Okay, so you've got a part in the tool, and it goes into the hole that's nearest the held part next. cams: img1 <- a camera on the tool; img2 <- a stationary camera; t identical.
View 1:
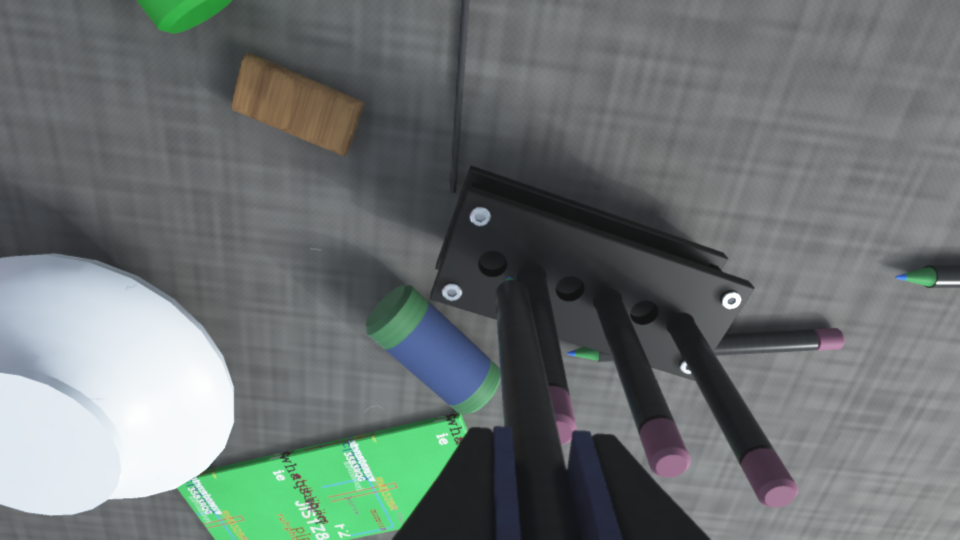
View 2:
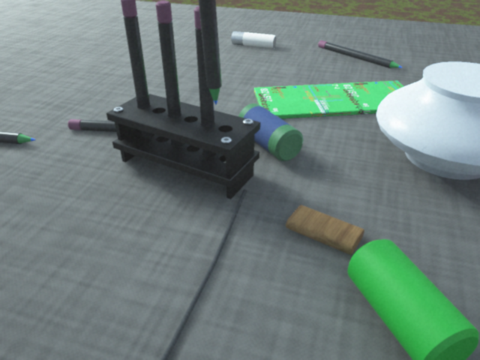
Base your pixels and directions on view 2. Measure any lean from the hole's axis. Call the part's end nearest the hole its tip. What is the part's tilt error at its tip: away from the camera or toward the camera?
The tip is off by 6° away from the camera.
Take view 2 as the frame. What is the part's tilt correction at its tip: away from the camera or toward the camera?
The tip needs 6° toward the camera.
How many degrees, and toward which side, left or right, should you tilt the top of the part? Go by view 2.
2 degrees, right
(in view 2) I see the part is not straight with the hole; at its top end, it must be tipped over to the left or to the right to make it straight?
It must be tipped to the right.
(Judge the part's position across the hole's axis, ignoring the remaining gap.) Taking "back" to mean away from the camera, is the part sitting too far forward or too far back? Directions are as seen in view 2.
too far forward
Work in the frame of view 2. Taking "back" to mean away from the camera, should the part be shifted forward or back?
back
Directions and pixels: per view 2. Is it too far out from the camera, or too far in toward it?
Too far in toward the camera, 3.0 mm.
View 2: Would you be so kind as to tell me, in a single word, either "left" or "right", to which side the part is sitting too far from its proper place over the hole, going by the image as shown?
left
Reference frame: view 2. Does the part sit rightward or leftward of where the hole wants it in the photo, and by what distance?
Leftward, 5.0 mm
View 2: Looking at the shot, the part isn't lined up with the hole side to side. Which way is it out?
Left
